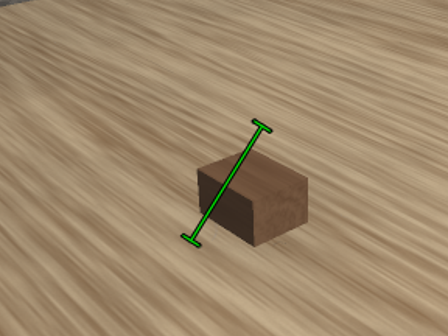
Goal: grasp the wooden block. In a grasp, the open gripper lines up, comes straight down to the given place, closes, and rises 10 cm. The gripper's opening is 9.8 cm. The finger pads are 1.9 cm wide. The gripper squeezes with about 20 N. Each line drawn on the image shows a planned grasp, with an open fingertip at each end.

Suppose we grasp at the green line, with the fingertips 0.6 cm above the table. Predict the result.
It slips out as the fingers close.
